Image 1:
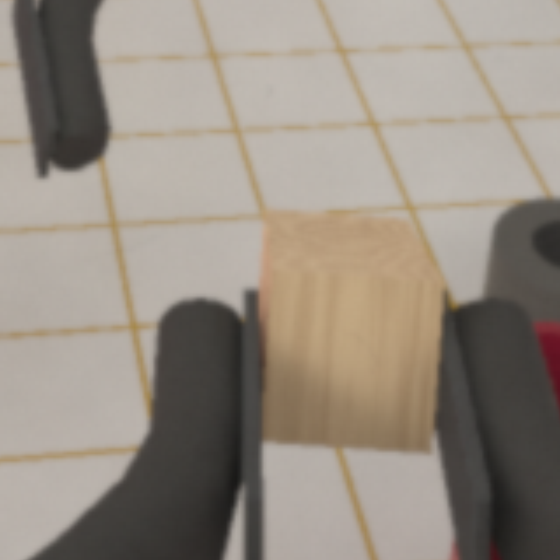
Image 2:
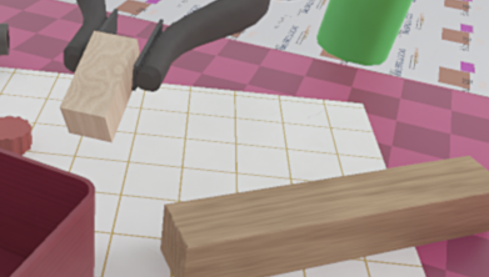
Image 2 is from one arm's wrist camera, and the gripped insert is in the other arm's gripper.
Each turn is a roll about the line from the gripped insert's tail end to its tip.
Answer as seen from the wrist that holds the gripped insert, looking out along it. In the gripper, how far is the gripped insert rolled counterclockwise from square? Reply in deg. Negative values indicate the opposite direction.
-4
